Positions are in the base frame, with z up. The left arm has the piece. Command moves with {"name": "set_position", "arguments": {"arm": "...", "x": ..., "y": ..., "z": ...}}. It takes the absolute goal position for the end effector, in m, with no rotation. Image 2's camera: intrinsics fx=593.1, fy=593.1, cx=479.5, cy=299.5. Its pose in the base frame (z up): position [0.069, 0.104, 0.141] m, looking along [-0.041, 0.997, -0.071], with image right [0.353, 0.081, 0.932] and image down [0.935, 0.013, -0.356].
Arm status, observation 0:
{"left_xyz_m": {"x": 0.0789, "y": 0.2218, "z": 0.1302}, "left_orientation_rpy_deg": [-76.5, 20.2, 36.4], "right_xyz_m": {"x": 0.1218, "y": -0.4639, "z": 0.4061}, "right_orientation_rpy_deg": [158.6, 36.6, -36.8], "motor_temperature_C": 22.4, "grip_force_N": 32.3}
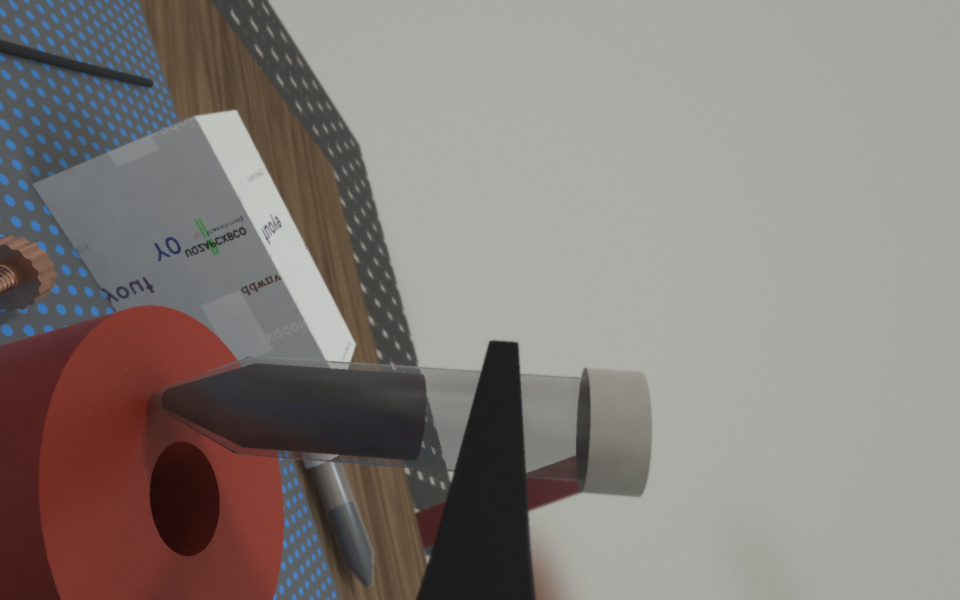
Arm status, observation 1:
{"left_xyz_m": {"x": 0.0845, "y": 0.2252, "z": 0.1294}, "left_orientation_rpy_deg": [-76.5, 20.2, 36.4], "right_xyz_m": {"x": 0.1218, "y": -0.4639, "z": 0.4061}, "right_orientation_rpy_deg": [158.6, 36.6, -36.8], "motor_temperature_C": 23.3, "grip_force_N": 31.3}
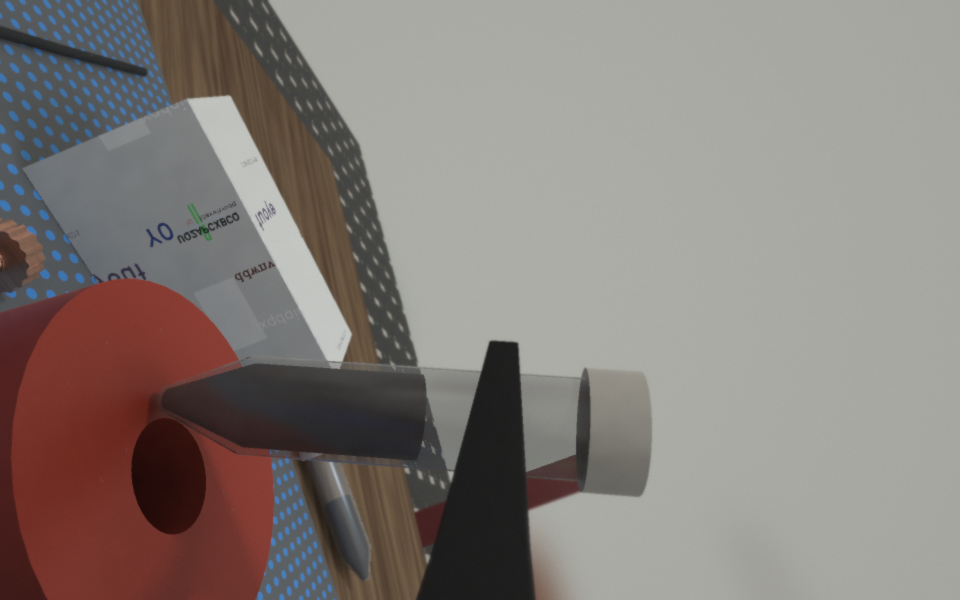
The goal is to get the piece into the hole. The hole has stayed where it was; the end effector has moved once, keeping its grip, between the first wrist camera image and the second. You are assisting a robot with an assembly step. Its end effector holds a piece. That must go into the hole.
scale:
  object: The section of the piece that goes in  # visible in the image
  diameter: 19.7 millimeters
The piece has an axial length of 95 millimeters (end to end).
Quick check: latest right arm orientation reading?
[158.6, 36.6, -36.8]
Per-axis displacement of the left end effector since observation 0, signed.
{"x": 0.0056, "y": 0.0034, "z": -0.0008}
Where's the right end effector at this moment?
{"x": 0.1218, "y": -0.4639, "z": 0.4061}
